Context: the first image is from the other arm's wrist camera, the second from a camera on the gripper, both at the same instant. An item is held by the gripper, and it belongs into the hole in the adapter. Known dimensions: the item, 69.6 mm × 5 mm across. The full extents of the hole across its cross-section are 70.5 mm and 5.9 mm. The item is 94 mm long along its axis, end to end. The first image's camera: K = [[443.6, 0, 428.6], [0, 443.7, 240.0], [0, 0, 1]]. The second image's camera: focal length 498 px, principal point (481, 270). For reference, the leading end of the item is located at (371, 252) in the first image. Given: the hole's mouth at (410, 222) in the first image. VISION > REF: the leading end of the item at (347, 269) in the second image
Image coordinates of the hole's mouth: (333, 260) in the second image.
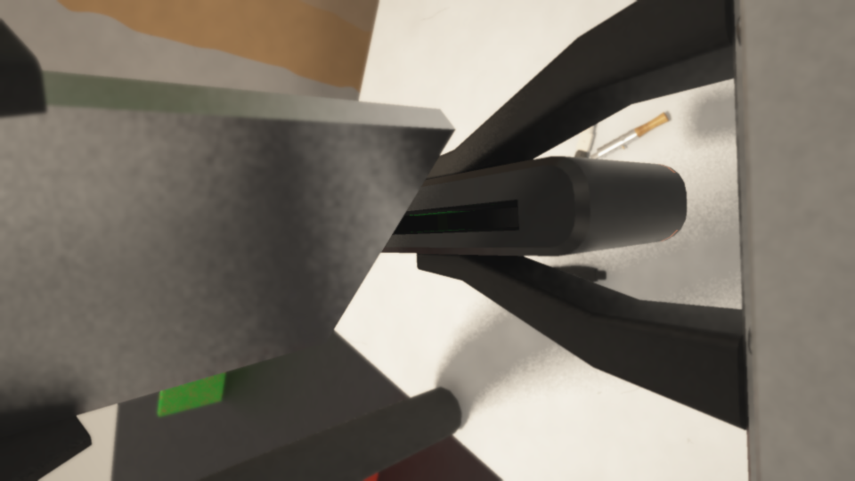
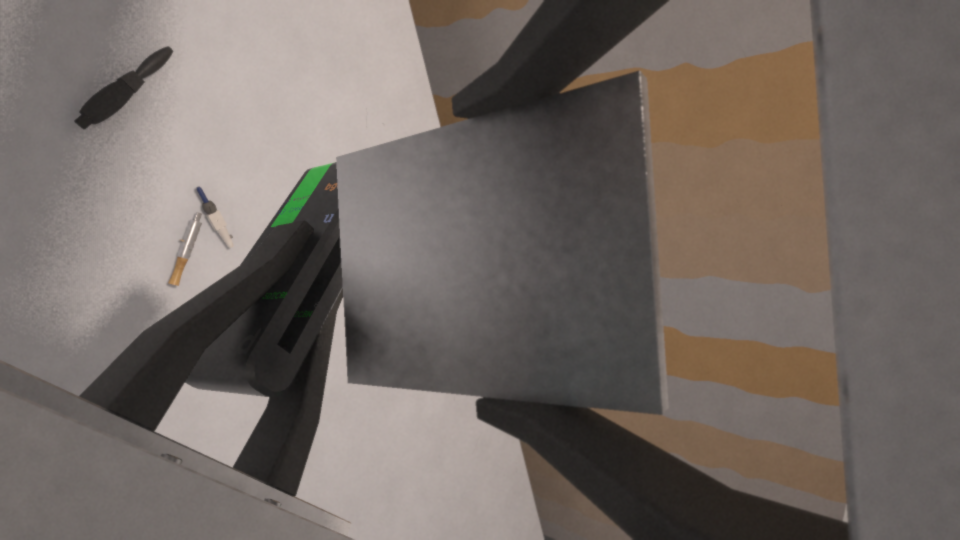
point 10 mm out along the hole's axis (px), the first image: (375, 224)
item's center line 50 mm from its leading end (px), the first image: (66, 301)
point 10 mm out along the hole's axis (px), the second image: (354, 258)
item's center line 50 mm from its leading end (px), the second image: (479, 257)
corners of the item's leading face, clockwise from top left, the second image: (335, 157), (348, 159), (359, 379), (347, 383)
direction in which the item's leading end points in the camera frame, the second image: [-0.82, 0.06, 0.56]
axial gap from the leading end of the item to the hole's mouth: 17.5 mm
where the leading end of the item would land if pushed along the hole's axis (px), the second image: (309, 272)
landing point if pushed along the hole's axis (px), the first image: (435, 246)
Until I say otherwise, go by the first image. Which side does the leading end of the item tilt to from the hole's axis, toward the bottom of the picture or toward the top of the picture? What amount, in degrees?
up, 3°
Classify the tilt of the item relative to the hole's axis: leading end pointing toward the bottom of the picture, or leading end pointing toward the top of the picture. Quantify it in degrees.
up, 3°
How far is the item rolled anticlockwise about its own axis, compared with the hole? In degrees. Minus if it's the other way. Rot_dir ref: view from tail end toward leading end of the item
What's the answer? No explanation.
39
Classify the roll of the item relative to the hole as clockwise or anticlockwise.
anticlockwise
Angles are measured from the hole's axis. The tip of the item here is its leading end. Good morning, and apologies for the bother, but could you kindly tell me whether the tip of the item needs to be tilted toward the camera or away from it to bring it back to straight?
Toward
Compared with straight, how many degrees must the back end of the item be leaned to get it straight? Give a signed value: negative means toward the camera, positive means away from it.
+2°
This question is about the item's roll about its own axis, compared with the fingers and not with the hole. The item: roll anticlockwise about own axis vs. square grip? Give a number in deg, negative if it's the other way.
-2
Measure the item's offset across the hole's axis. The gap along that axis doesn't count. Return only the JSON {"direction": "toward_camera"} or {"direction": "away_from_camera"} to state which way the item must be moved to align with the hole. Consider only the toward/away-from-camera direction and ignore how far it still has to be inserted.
{"direction": "away_from_camera"}
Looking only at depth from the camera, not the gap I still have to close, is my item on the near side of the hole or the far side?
It's on the near side.
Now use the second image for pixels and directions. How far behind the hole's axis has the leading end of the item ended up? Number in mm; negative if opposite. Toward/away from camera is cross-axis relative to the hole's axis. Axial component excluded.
-10.9
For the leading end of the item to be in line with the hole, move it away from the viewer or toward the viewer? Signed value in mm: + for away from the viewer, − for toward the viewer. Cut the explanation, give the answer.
10.9
